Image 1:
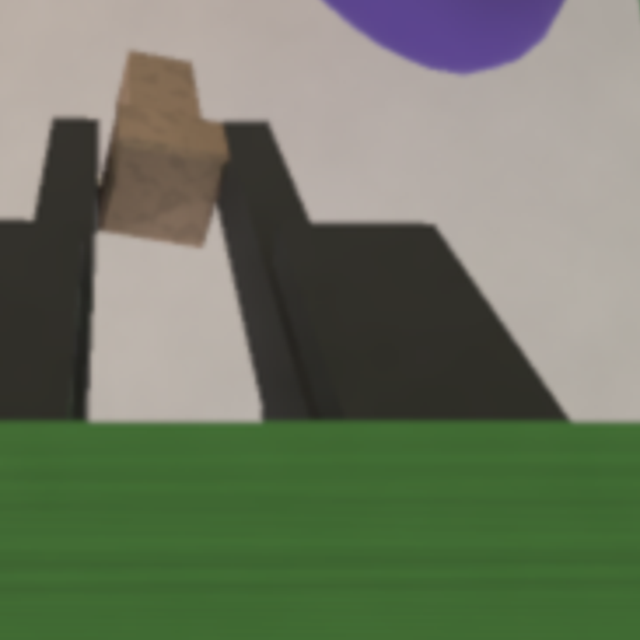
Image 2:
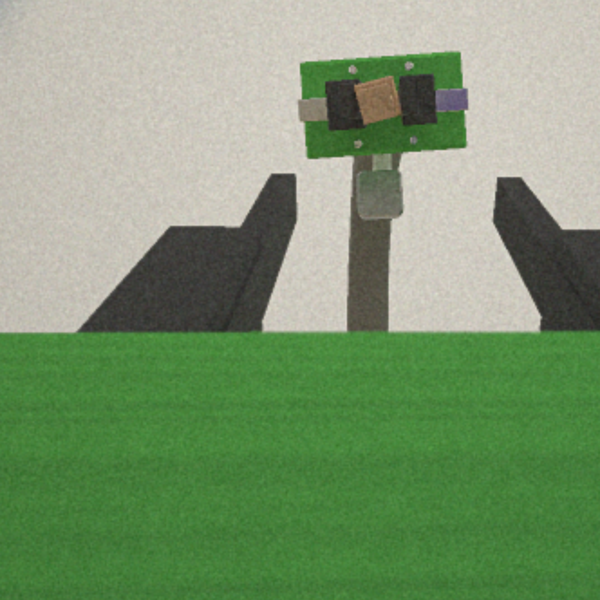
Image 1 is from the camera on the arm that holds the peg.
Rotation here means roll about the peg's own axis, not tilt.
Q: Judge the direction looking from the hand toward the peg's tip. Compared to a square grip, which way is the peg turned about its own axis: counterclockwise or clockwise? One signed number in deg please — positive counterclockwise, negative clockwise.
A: -11
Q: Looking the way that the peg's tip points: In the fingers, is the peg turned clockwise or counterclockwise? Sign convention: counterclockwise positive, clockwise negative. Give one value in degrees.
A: -11
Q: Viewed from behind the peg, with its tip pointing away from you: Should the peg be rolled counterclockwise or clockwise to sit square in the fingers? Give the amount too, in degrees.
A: 11° counterclockwise
